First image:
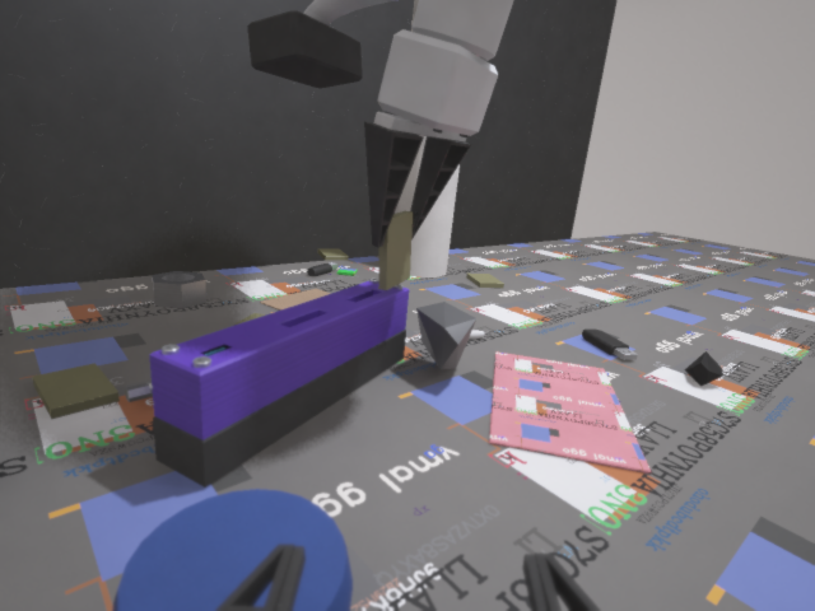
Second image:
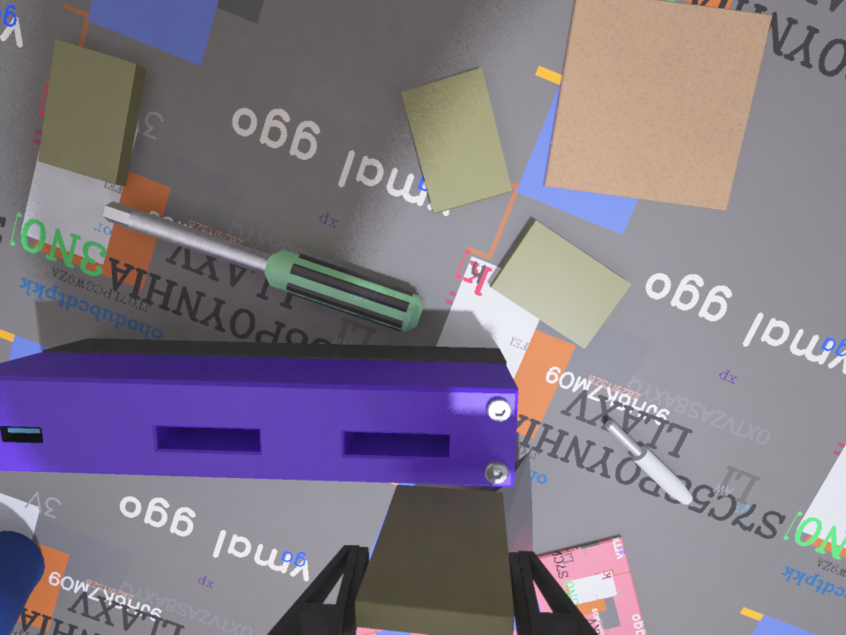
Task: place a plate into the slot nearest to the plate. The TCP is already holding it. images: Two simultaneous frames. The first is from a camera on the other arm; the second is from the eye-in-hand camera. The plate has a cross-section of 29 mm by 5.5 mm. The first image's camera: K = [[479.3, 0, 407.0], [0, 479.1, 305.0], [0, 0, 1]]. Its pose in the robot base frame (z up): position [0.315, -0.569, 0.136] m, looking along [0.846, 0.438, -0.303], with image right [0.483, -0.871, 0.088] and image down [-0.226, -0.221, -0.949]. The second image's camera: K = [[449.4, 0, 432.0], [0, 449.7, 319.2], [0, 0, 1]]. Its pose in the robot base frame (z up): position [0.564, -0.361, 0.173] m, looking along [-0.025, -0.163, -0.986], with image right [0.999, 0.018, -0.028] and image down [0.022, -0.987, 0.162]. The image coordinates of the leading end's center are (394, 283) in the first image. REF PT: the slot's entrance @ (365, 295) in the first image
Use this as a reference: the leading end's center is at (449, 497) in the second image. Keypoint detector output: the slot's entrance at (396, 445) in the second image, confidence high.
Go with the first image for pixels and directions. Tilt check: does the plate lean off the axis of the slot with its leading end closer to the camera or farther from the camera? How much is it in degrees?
Farther, 3°
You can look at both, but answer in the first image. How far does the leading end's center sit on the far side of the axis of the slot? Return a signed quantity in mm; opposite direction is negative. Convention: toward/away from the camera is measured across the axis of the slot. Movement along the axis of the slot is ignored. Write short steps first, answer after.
The first image: leading end at (394, 283), slot at (365, 295)
The second image: leading end at (449, 497), slot at (396, 445)
Let g be the gap along the axis, d the offset away from the first image's camera, and s the offset to the right in the first image
s ≈ 17.7 mm
In the first image it looks 8.3 mm out along the axis: 0.96 g + 0.29 d - 0.01 s = 8.3
In the second image it looks 10.0 mm out along the axis: 0.43 g - 0.62 d + 0.65 s = 10.0
Solving: g = 6.7 mm, d = 7.1 mm
Answer: 7.1
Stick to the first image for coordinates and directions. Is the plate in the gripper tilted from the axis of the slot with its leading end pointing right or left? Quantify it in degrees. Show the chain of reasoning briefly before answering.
Leading end at (394, 283)
30 mm back along its center line: (396, 236)
If it were straight, that would be at (398, 235)
The difference has a component of 2.6 px left
At about 1.67 px/mm, that's 2.6 / 1.67 = 1.6 mm
Its back end leans asin(1.6 / 30) = 3° that way, so its leading end points right
Answer: Right, 3°
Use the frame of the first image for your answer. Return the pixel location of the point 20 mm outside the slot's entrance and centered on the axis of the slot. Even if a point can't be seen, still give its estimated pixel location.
(367, 263)
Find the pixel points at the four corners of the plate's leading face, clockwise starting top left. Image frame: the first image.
(378, 289), (402, 276), (410, 278), (386, 290)
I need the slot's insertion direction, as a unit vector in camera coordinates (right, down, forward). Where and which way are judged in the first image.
[-0.09, 0.95, 0.30]
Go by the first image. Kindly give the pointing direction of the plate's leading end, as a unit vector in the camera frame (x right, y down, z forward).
[-0.04, 0.93, 0.36]
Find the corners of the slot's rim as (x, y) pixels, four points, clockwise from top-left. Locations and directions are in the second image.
(343, 432), (449, 435), (449, 458), (343, 455)
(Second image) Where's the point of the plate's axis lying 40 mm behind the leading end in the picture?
(434, 610)
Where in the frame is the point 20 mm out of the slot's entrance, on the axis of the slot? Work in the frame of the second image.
(387, 481)
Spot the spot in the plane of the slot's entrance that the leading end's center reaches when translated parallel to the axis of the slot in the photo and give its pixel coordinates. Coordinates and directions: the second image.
(448, 484)
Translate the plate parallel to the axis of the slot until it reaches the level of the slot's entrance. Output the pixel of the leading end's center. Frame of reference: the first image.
(393, 293)
